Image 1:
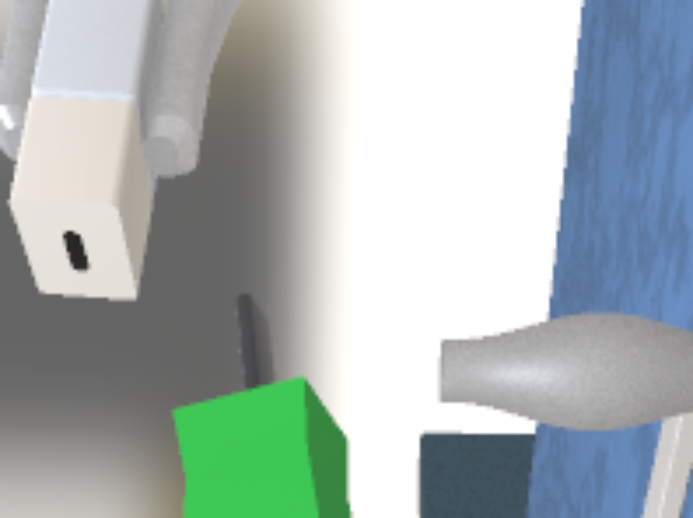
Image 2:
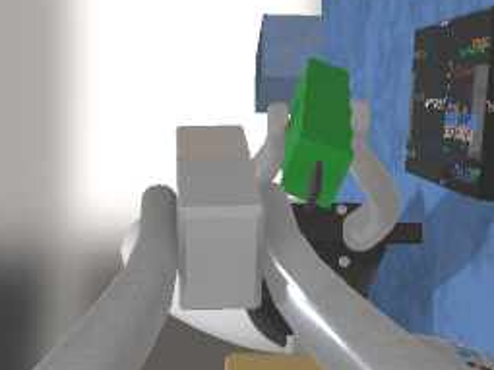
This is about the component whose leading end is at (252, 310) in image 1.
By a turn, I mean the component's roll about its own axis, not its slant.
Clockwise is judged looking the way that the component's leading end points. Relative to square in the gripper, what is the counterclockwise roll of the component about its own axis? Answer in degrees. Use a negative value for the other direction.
+21
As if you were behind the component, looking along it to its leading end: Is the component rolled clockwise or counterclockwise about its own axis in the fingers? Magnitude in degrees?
Counterclockwise, 21°
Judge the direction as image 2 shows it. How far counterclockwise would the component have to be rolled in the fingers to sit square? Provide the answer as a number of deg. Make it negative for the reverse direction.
+21
